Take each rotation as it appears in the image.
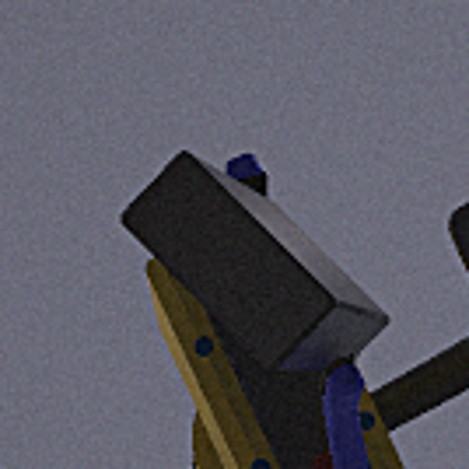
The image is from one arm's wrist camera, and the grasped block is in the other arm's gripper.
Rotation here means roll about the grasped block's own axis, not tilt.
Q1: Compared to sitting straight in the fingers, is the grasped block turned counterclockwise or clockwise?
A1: Counterclockwise
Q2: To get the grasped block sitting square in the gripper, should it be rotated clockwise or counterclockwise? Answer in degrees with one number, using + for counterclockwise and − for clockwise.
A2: -18
